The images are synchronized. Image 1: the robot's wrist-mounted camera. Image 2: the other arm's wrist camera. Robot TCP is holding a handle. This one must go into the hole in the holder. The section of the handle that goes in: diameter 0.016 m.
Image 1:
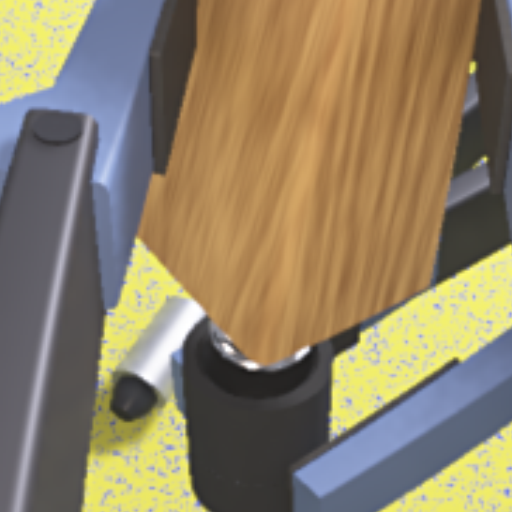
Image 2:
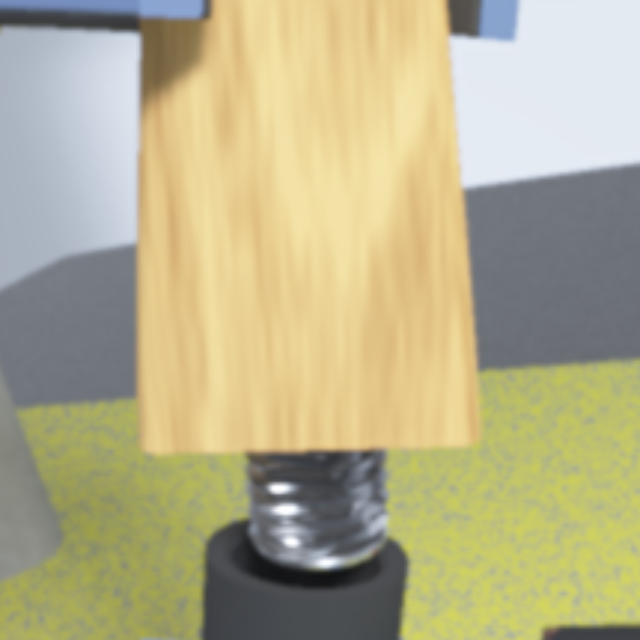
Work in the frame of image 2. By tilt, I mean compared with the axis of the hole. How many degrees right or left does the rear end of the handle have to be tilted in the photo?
6° right.
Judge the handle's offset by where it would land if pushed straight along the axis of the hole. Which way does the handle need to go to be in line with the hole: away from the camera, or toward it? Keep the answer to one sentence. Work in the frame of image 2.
It needs to go away from the camera.
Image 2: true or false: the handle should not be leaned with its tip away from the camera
true
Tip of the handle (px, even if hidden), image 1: (258,336)
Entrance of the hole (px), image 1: (257,354)
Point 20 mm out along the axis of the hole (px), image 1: (257,266)
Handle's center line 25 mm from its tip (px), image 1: (285,225)
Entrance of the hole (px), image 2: (307,552)
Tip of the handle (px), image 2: (319,537)
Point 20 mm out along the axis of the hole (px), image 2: (319,387)
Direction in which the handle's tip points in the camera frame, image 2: [0.02, 0.90, 0.43]
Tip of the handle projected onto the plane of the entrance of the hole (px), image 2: (317,557)
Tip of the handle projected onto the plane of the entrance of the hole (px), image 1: (258,346)
